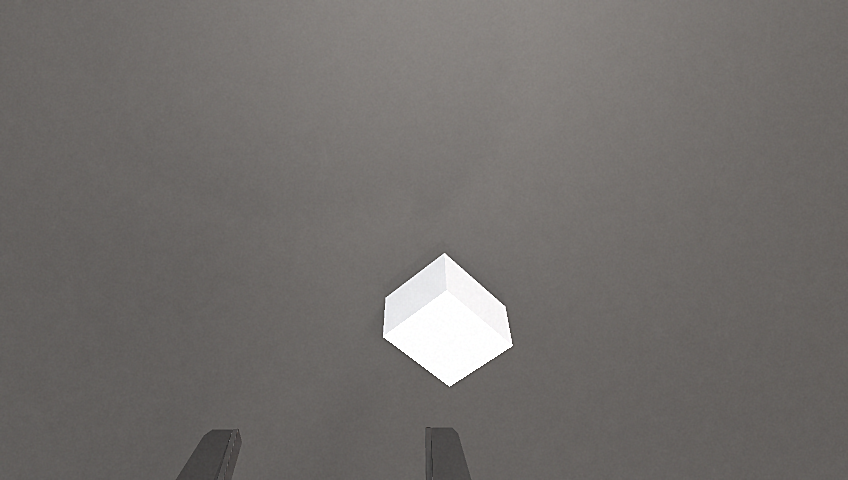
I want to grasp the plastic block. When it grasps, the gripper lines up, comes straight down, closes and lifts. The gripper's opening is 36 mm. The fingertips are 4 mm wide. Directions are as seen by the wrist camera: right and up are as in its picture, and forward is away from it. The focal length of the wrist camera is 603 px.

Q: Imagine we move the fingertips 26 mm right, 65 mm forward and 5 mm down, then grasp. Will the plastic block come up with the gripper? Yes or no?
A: No
